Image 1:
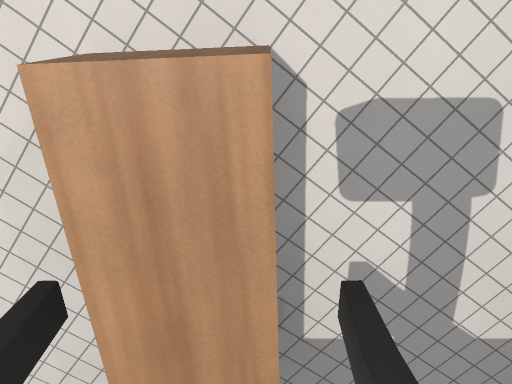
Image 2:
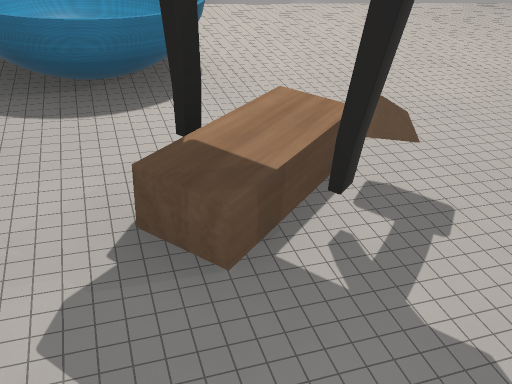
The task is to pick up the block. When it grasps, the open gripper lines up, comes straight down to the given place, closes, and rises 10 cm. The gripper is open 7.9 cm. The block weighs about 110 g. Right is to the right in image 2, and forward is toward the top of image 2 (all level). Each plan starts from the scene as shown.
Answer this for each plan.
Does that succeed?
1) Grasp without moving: Yes.
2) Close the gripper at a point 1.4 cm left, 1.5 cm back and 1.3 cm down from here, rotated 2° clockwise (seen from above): Yes.
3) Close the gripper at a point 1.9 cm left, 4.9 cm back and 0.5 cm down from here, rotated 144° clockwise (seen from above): No.
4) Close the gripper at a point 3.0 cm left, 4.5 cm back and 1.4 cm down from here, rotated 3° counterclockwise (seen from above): Yes.
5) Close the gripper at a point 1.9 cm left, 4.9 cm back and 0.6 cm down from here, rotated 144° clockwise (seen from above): No.
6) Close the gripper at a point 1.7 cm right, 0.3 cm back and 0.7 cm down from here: No.
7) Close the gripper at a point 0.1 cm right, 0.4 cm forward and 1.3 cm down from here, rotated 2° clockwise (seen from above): Yes.
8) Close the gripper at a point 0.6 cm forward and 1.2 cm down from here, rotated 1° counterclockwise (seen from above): Yes.
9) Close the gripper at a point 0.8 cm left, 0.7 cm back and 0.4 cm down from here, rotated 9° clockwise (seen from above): Yes.
